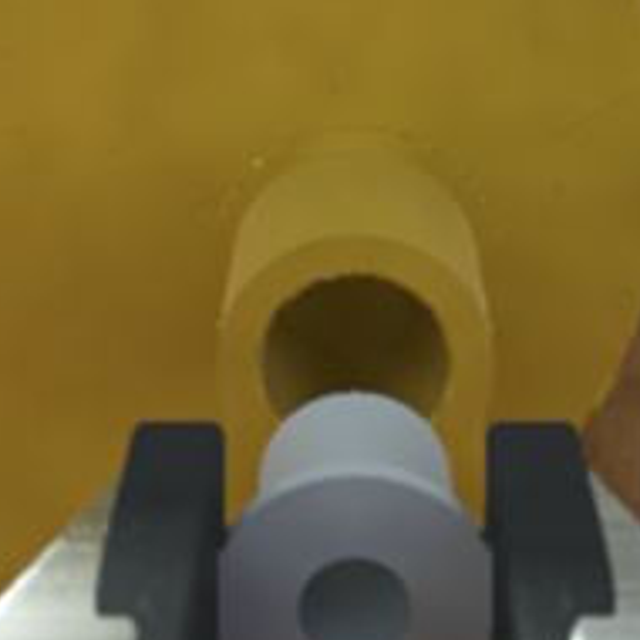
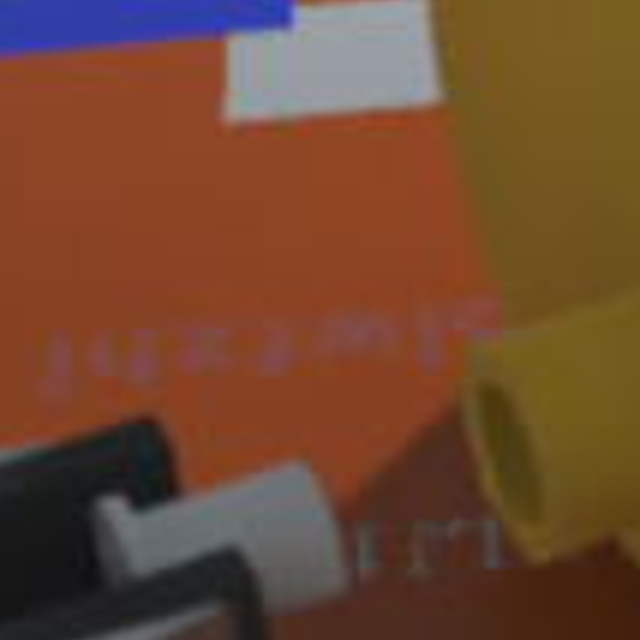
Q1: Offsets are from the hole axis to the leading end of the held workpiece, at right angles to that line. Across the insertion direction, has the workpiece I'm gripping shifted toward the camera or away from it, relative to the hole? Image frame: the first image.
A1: It has shifted away from the camera.

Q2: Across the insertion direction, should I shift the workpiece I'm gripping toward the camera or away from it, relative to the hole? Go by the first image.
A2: I should shift it toward the camera.

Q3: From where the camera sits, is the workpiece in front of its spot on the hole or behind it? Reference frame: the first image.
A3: behind
